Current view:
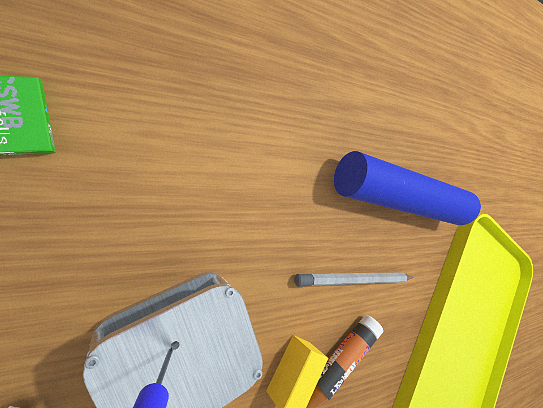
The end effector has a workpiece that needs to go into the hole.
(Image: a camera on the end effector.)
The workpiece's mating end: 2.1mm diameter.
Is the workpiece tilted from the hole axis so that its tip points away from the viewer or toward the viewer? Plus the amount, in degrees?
7 degrees away

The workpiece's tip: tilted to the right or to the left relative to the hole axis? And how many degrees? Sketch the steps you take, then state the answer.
Tip at [171, 347]
30 mm back along its center line: [155, 391]
If it were straight, that would be at [183, 390]
The difference has a component of 27.1 px to the left
At about 3.3 px/mm, that's 27.1 / 3.3 = 8.2 mm
Its rear end leans asin(8.2 / 30) = 16° that way, so its tip points to the right
Final answer: 16 degrees right
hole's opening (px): [175, 345]
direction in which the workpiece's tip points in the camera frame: [-0.16, 0.01, 0.99]
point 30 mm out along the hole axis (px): [187, 387]

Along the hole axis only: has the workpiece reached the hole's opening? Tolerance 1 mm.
yes
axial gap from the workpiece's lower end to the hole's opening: 0.2 mm
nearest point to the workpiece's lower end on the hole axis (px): [175, 345]
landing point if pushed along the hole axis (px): [171, 347]
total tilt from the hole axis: 17 degrees
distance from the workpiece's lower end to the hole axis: 1.6 mm
